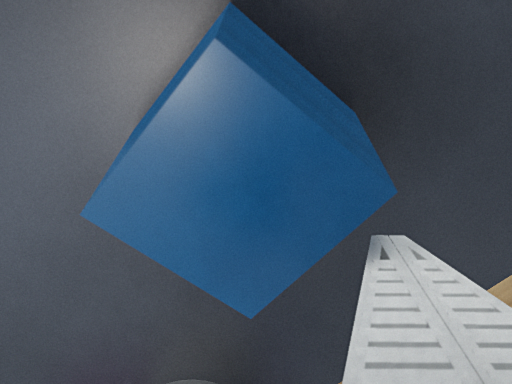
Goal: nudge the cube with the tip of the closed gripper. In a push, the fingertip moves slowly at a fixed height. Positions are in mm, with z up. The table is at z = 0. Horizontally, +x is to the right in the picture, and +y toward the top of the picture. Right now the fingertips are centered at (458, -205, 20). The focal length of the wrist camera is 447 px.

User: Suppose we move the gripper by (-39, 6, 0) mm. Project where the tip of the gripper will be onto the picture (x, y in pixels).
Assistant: (217, 225)

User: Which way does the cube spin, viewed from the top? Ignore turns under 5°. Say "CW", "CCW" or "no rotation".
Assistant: CW

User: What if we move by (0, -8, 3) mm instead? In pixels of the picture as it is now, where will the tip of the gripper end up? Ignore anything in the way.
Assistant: (384, 279)

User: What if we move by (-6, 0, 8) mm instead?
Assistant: (366, 269)
